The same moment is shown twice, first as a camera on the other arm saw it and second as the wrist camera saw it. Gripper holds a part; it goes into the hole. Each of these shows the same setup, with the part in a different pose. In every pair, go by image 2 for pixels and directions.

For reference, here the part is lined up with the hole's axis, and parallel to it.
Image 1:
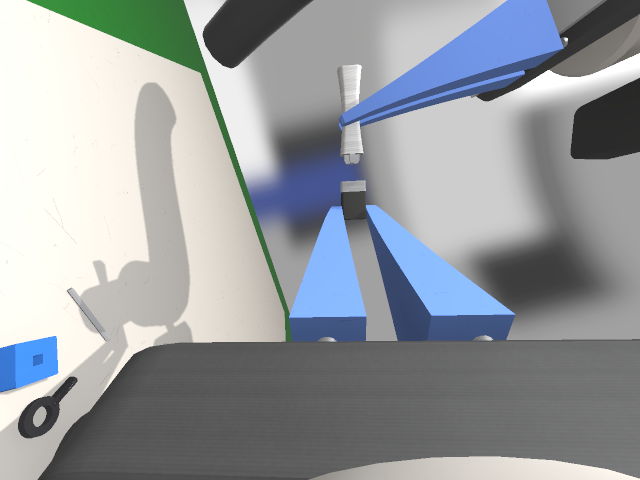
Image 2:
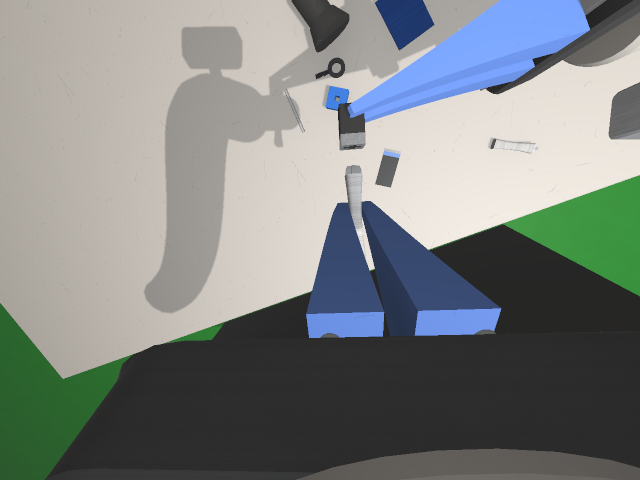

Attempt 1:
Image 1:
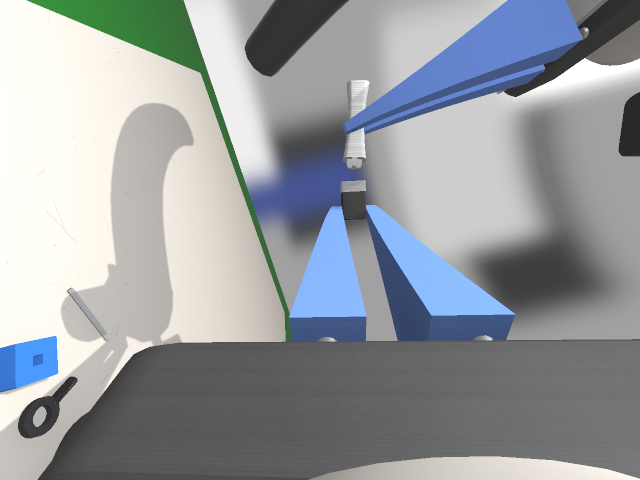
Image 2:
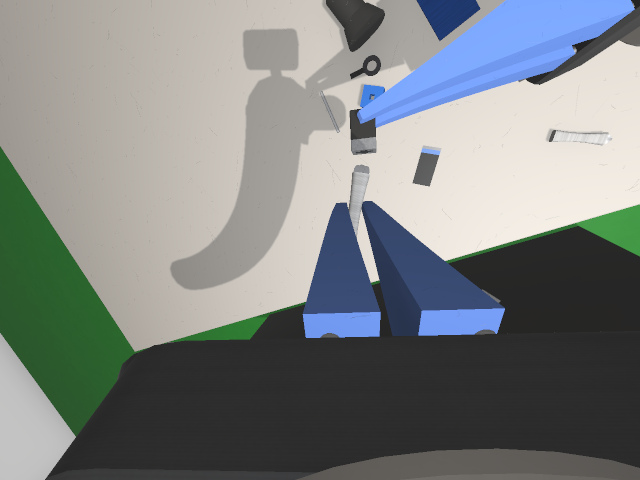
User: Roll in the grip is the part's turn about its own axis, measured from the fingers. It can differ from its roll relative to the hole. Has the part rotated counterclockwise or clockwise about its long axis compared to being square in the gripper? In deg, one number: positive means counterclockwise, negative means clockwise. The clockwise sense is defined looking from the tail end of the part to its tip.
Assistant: 8

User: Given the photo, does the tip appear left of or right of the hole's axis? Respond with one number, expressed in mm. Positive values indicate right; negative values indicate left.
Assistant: -1.4

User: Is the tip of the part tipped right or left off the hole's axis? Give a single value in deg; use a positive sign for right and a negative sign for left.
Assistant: 12

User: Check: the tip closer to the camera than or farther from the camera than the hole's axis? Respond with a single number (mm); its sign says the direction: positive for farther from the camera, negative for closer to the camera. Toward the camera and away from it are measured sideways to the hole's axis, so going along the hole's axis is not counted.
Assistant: -1.3

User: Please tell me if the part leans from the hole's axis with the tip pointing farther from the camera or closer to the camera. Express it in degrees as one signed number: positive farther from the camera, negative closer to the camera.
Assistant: 5

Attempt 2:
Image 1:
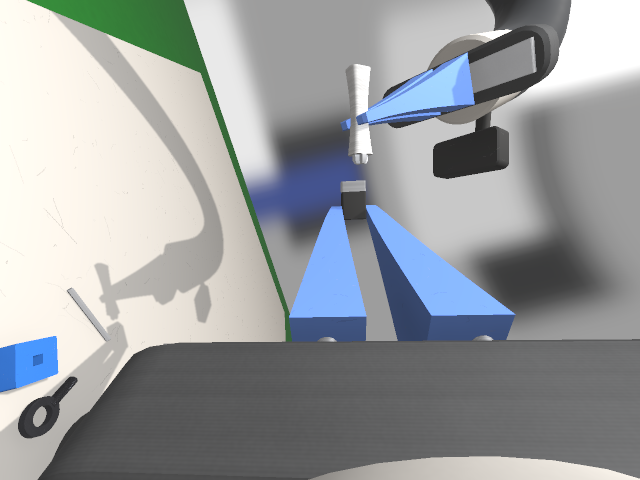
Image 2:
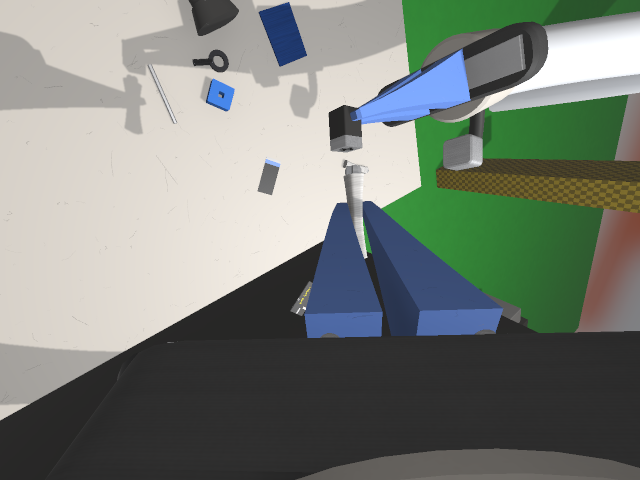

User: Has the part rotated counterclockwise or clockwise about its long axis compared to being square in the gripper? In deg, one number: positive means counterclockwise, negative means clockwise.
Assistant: -12

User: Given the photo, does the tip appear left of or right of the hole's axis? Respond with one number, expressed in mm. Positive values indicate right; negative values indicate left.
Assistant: 3.7

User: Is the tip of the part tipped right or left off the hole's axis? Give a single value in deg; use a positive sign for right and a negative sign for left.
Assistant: 0

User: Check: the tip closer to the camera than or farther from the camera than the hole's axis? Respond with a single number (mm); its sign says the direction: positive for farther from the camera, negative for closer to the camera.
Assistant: -4.0

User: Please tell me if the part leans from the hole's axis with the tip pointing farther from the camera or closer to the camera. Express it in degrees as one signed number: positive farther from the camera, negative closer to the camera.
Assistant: 0

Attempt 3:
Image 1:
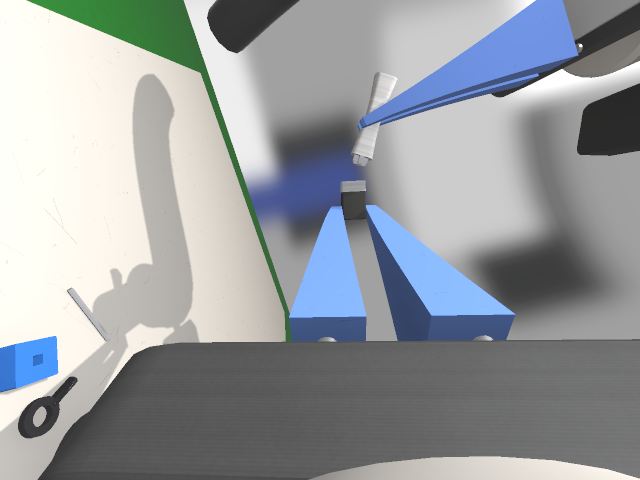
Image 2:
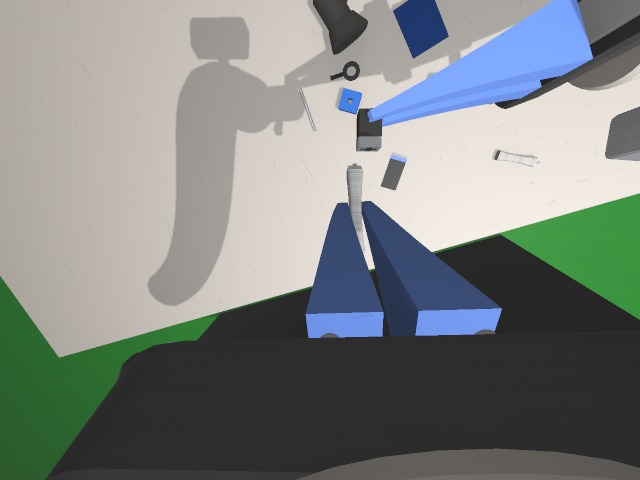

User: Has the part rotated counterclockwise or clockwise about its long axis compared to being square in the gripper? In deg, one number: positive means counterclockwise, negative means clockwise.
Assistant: 2

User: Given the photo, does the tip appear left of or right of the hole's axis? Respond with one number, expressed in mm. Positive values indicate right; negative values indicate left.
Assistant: -8.7

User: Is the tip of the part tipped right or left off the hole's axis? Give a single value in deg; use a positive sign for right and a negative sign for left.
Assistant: -2

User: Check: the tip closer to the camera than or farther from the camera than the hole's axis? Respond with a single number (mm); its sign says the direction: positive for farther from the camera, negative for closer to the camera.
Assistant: -6.3

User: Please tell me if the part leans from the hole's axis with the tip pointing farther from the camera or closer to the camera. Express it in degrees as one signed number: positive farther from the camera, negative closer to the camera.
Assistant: 19

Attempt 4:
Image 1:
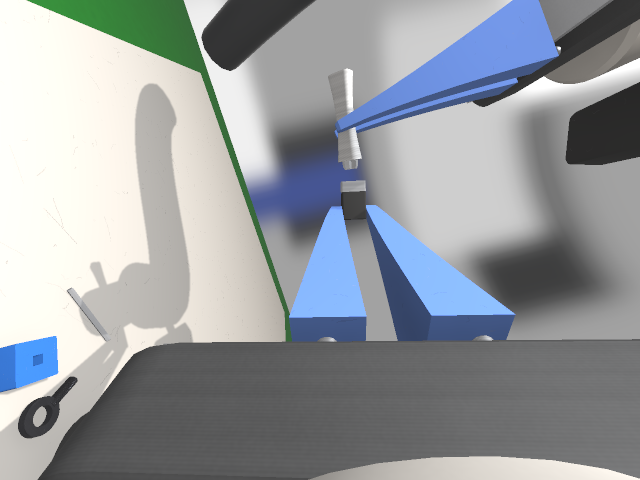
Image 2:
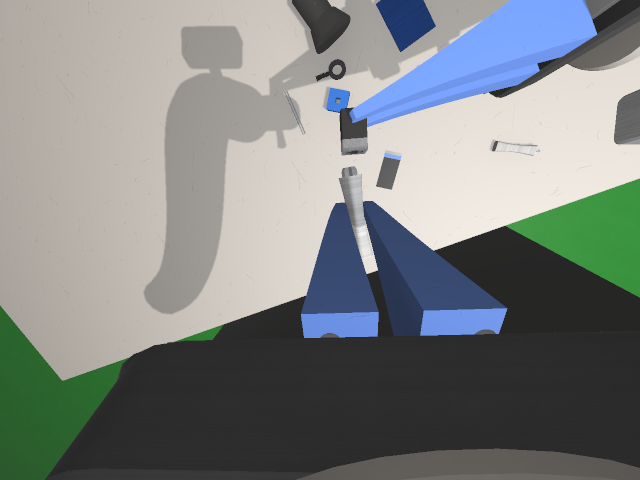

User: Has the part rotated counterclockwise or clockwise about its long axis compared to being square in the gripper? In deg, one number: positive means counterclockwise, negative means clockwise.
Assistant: -32

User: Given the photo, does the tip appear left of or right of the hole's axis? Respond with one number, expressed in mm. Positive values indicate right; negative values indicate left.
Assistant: -3.7

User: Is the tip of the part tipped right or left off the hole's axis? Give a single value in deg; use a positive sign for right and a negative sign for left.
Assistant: -6

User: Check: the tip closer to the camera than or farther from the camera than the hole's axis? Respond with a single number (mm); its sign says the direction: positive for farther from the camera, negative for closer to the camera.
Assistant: 0.1

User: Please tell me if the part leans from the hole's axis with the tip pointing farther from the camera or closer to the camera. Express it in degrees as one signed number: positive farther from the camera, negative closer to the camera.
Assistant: -6

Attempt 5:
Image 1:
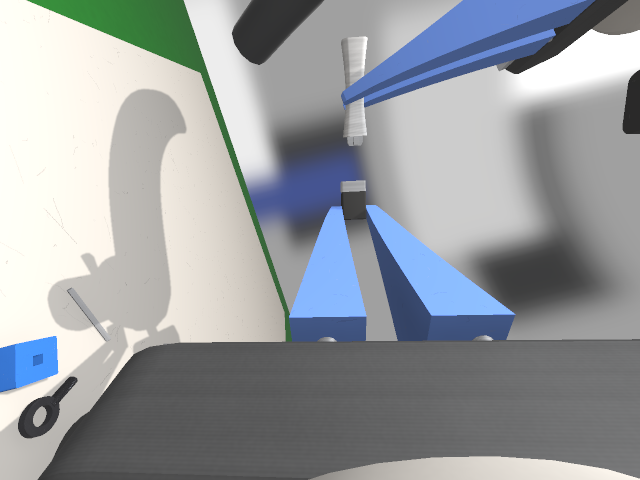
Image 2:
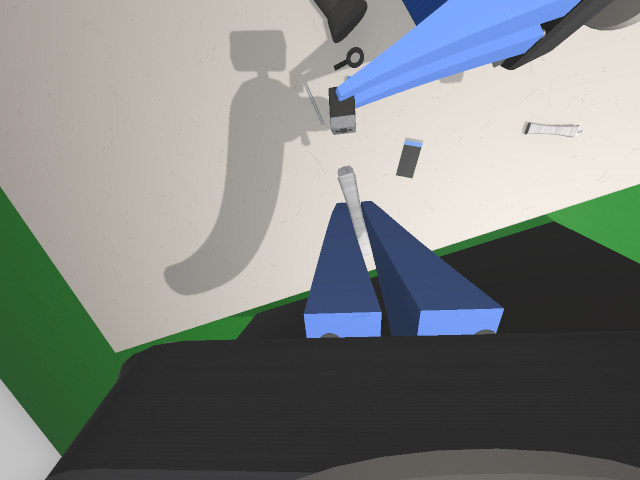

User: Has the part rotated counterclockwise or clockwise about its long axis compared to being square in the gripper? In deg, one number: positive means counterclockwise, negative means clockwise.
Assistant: 12

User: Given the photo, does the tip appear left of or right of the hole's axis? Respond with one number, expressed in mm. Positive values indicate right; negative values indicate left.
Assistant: -0.8

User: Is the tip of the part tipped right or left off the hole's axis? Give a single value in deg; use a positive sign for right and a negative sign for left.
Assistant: -12

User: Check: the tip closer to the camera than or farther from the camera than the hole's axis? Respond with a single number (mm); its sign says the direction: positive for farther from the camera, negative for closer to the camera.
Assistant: -2.3

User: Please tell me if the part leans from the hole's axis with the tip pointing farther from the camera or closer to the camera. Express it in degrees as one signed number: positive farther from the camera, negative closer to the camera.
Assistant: 1
